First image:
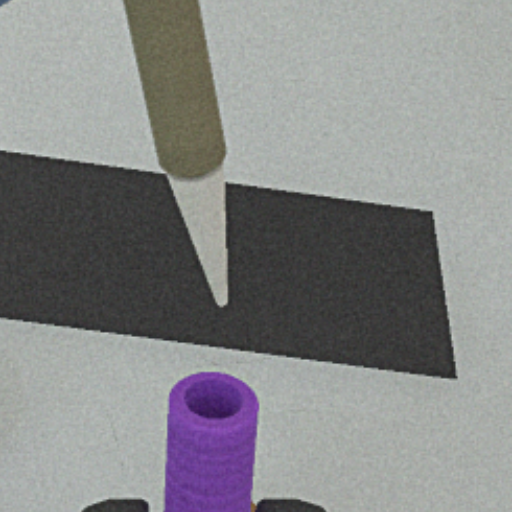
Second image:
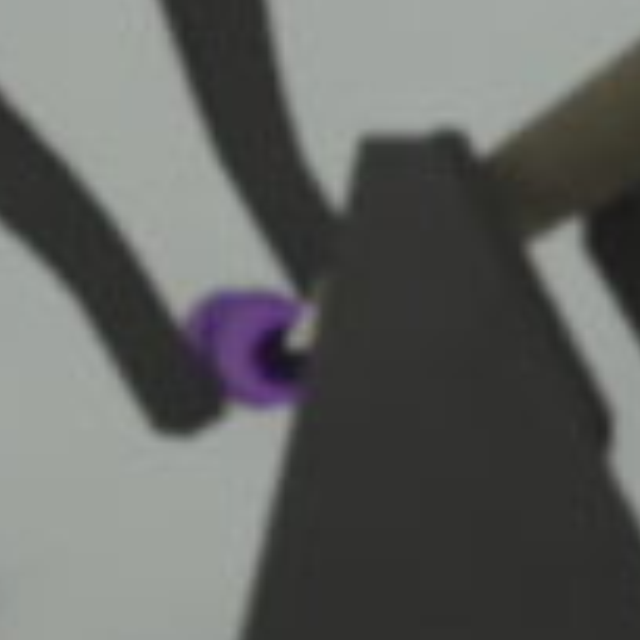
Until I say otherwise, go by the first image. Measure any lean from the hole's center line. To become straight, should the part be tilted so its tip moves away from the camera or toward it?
It should be tilted so its tip moves toward the camera.

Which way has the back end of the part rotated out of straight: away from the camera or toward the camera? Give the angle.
Toward the camera, 7°

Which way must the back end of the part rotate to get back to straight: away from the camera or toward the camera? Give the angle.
Away from the camera, 7°

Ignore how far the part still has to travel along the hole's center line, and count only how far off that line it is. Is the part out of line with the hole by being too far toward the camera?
Yes

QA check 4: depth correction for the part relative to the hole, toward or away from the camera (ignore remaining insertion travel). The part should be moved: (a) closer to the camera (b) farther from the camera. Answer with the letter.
b

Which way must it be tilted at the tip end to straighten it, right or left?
left

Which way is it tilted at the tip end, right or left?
right

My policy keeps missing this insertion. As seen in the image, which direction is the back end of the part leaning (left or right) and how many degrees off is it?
Left, 11 degrees
